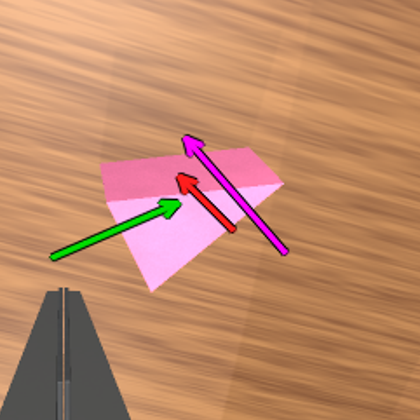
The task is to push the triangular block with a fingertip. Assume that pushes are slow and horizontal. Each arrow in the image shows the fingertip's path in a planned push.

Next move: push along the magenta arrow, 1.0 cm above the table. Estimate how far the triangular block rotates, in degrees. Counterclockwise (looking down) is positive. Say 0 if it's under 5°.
59
